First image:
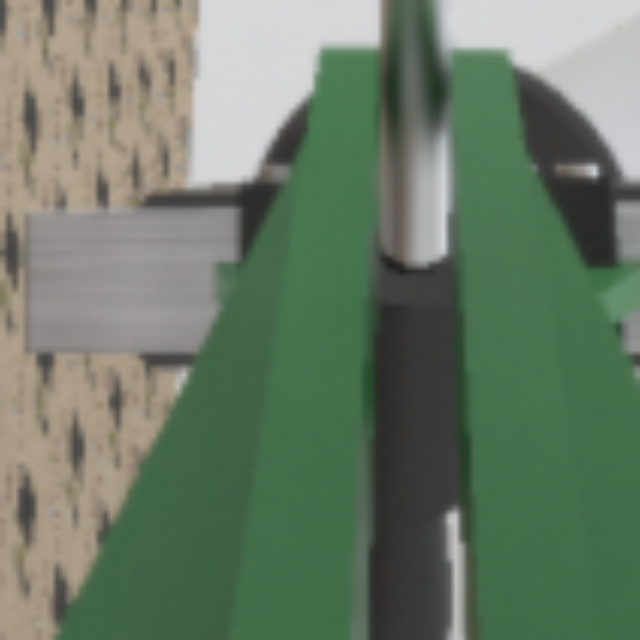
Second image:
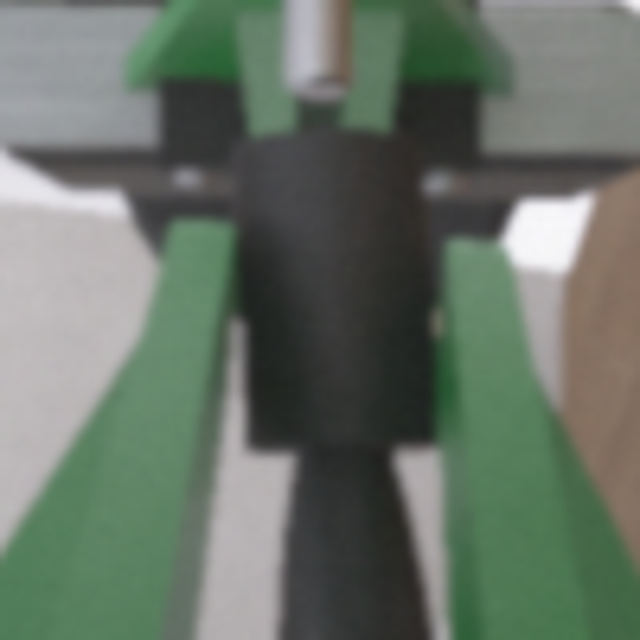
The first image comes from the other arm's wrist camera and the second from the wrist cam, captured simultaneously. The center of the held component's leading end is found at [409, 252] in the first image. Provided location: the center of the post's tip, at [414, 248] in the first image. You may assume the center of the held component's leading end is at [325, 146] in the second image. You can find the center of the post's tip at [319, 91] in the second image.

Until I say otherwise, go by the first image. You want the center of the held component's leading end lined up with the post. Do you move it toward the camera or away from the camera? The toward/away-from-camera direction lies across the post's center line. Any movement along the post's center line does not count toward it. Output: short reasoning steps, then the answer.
The first image: leading end at [409, 252], post at [414, 248]
The second image: leading end at [325, 146], post at [319, 91]
Let g be the gap along the axis, d the offset away from the first image's camera, and s the offset to the right in the first image
s ≈ -0.4 mm
In the first image it looks 0.4 mm out along the axis: 0.78 g - 0.62 d = 0.4
In the second image it looks 4.2 mm out along the axis: 0.97 g - 0.25 d = 4.2
Solving: g = 6.2 mm, d = 7.1 mm
So: Toward

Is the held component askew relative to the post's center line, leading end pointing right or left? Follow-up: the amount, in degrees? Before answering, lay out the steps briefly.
Leading end at [409, 252]
30 mm back along its center line: [394, 530]
If it were straight, that would be at [410, 524]
The difference has a component of 16.4 px left
At about 10.98 px/mm, that's 16.4 / 10.98 = 1.5 mm
Its rear end leans asin(1.5 / 30) = 3° that way, so its leading end points right
So: 3° right

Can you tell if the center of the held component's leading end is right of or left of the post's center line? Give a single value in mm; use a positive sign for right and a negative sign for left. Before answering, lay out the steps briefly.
Leading end at [409, 252], post at [414, 248]
Gap along the axis ≈ 6.1 mm
Pushed straight on, it lands at [409, 193]
Its miss has a component of 4.9 px left
Scale that way ≈ 12.02 px/mm
Offset = 4.9 / 12.02 = 0.4 mm
So: -0.4
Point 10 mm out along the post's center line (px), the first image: [414, 347]
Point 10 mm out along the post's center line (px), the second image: [320, 214]
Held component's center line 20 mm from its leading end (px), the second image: [342, 417]
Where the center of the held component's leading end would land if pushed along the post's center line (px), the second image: [325, 68]
